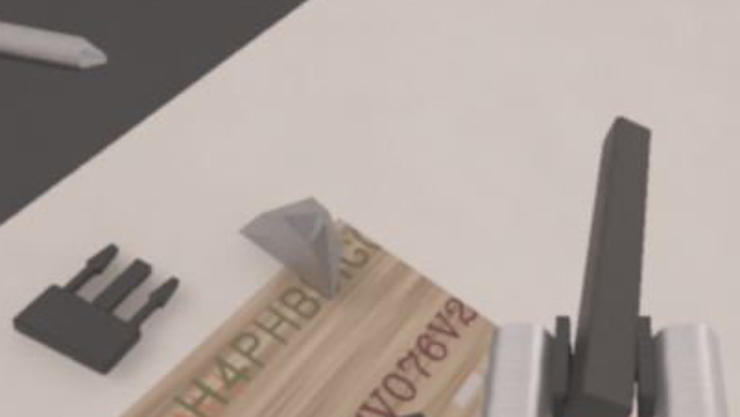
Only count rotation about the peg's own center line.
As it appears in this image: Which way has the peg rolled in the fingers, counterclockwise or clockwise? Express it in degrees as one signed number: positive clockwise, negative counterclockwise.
25
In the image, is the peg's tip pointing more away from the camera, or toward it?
Away
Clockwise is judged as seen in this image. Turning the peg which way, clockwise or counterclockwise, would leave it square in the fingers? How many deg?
Counterclockwise, 25 degrees
